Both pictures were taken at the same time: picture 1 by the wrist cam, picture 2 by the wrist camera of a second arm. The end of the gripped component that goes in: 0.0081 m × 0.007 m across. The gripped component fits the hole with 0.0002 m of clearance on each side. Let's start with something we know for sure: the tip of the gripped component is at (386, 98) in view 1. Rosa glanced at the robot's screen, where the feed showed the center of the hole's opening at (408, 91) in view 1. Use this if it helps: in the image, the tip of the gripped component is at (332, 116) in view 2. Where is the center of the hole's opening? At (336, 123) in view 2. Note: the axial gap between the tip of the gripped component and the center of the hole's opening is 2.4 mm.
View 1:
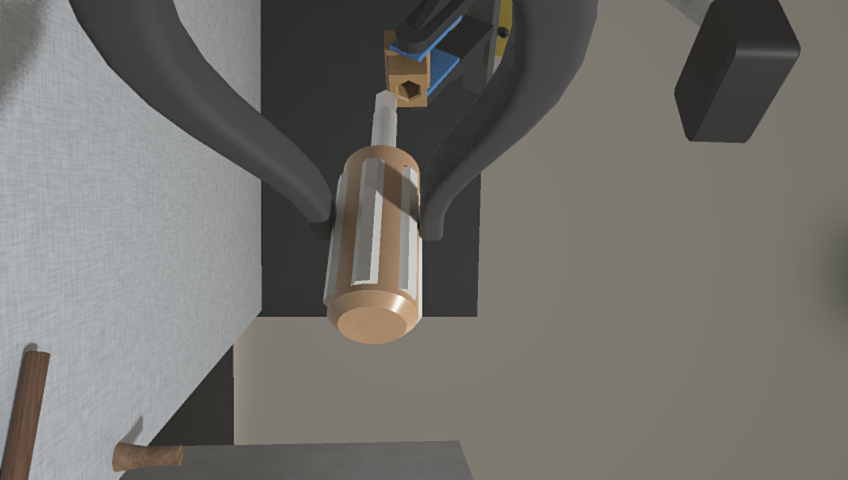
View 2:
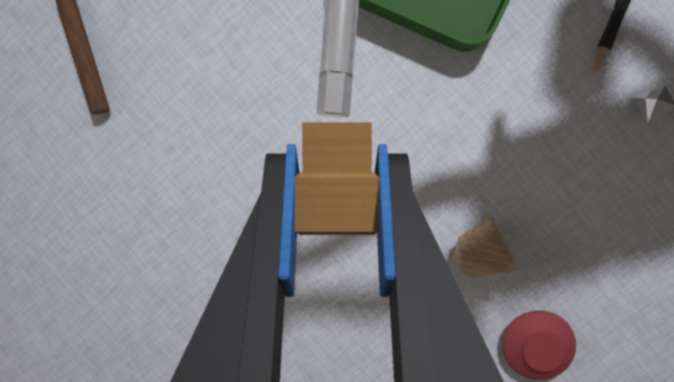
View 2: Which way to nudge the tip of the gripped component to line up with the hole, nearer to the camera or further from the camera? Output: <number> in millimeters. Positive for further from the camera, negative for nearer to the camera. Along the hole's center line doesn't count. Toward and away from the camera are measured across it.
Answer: -8
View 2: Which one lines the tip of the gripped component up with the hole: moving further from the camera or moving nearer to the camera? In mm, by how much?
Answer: Nearer, 8 mm
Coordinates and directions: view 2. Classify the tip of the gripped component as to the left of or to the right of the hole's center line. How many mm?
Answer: Left, 1 mm
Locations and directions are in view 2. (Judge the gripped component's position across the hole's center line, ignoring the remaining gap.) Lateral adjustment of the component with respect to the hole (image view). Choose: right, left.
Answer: Right
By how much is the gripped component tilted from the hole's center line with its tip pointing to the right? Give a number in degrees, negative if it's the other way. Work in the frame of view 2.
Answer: -4.5
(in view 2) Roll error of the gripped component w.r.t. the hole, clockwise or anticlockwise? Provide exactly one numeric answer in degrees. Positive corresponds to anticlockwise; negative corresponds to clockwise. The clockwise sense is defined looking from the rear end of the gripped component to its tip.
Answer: 0.0
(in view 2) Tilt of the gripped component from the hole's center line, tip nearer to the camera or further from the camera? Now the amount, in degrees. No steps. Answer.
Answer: Nearer, 2.4°
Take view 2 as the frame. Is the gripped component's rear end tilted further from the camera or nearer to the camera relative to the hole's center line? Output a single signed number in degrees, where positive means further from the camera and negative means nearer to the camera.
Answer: +2.4
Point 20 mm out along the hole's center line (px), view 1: (410, 130)
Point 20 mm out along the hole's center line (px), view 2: (336, 32)
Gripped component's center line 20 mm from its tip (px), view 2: (339, 32)
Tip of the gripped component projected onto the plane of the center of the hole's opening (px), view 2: (332, 125)
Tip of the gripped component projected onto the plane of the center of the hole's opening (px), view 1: (386, 93)
